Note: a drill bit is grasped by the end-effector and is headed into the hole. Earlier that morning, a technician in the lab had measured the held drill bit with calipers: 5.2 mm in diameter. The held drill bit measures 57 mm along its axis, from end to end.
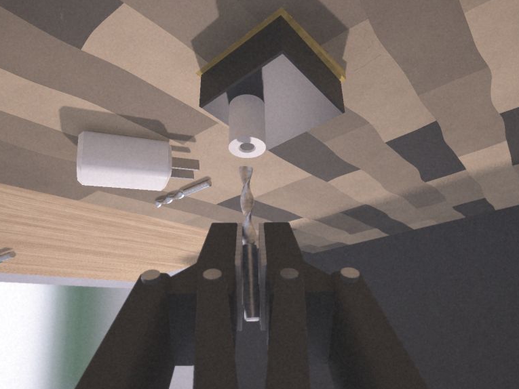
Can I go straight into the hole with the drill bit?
Not yet. Swing the drill bit's tail end 2° to the left, pivoting on its leading end. Shift the drill bit 0.5 mm to the right and 3.2 mm toward the viewer. Then slide it straight in.
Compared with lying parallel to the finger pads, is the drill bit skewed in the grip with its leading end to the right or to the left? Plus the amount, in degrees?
2° left
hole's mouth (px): (247, 147)
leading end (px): (245, 167)
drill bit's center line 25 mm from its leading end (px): (248, 228)
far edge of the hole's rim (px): (247, 151)
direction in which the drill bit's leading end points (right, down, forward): [-0.05, -0.92, 0.40]
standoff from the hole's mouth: 6.8 mm
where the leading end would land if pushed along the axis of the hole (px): (245, 152)
